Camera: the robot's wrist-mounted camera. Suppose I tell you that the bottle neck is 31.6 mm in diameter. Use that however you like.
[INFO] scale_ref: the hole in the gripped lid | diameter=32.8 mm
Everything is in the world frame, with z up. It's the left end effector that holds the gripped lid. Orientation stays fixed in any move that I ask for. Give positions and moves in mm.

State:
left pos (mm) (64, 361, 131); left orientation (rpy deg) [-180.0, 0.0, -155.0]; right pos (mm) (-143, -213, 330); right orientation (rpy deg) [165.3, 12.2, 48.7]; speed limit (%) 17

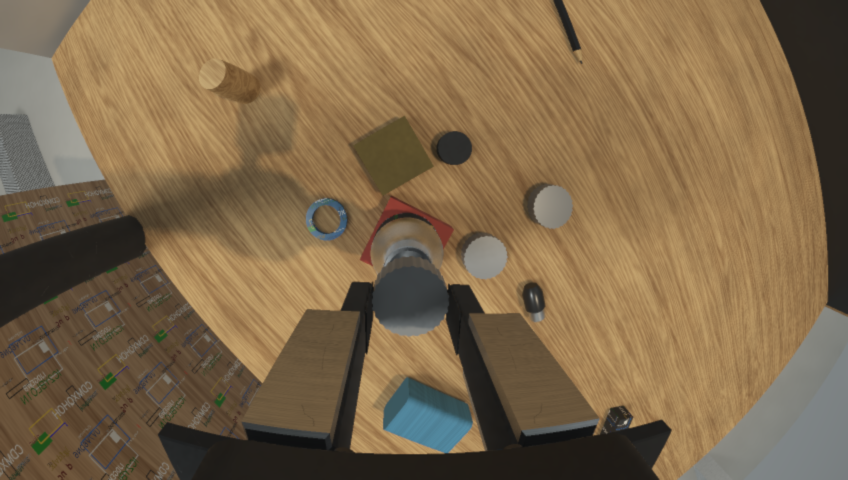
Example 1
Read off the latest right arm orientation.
[165.3, 12.2, 48.7]
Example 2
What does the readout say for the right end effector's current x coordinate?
-143
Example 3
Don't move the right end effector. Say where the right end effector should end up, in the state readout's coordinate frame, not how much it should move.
(-143, -213, 330)
